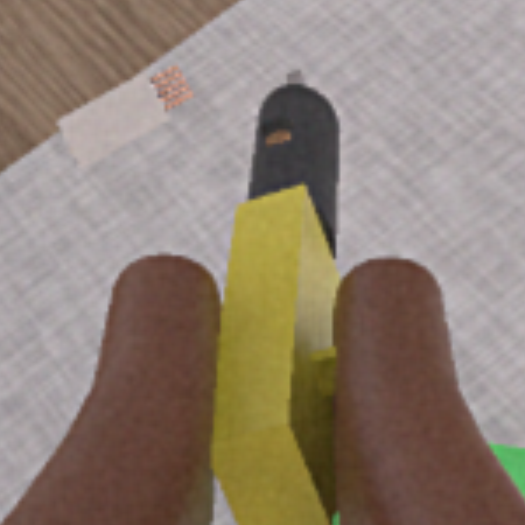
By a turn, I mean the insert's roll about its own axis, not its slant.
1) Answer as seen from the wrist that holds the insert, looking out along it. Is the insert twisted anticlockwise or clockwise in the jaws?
anticlockwise

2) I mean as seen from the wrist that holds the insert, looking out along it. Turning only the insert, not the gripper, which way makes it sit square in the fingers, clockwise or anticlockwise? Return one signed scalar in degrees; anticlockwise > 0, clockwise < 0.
-20

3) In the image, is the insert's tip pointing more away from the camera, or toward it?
away

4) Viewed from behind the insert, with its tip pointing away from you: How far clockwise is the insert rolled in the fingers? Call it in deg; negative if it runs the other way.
-20

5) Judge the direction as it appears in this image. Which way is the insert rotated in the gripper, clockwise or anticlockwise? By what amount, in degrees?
20° anticlockwise
